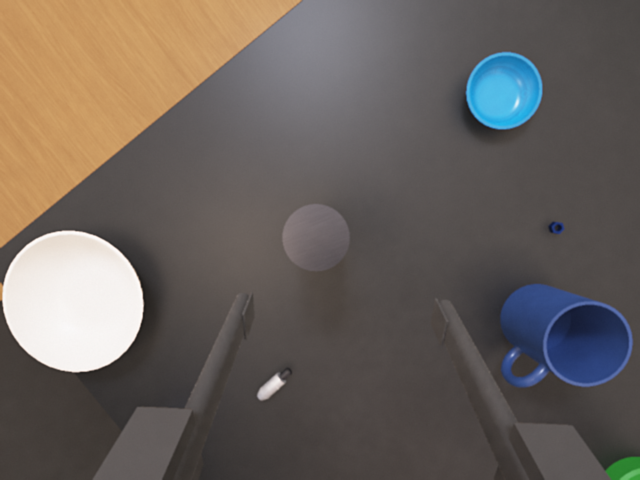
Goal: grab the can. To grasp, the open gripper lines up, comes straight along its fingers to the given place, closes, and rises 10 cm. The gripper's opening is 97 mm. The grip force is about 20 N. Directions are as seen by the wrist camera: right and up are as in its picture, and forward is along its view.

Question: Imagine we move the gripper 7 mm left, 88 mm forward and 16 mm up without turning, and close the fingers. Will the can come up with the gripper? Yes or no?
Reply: No

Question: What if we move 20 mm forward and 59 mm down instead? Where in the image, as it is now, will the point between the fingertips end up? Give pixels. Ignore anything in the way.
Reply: (340, 399)

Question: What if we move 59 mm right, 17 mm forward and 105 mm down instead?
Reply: (440, 479)
